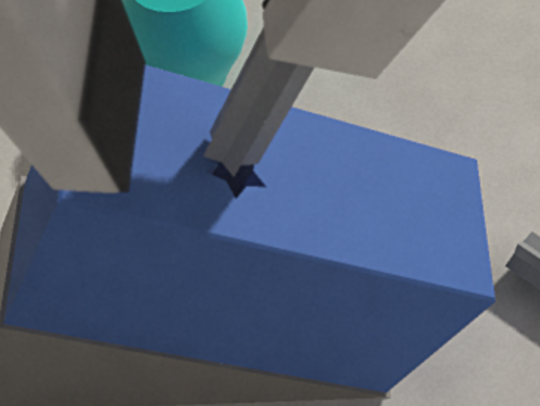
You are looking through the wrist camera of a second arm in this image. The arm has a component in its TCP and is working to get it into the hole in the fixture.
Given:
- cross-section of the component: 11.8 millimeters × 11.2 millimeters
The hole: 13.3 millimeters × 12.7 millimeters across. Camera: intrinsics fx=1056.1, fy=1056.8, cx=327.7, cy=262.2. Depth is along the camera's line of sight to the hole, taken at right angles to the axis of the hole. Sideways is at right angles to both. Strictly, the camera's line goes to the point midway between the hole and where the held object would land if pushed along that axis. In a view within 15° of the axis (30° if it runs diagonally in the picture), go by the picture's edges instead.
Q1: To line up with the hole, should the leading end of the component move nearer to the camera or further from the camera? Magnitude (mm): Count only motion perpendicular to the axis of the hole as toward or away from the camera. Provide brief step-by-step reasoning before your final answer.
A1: Tip at (229, 152), hole at (236, 171)
Gap along the axis ≈ 1.9 mm
Pushed straight in, it lands at (226, 158)
Its miss has a component of 5.0 px further from the camera
Scale that way ≈ 3.72 px/mm
Offset = 5.0 / 3.72 = 1.3 mm
So: nearer, 1.3 mm
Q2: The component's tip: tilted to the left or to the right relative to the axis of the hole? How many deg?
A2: right, 3 degrees
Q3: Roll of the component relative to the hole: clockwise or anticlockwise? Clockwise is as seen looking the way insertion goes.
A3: anticlockwise
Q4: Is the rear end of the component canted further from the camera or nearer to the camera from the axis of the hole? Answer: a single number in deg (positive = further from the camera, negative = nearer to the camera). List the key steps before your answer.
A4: If it were straight, the component would be seen about 42° from end-on
It's seen about 47° from end-on
Its rear end leans 47 - 42 = 5° further from the camera, so its tip points nearer to the camera
So: +5
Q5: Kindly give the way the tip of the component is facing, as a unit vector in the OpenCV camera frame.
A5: [-0.42, 0.56, 0.71]
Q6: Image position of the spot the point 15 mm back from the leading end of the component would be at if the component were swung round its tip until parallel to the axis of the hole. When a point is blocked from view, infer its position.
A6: (258, 108)
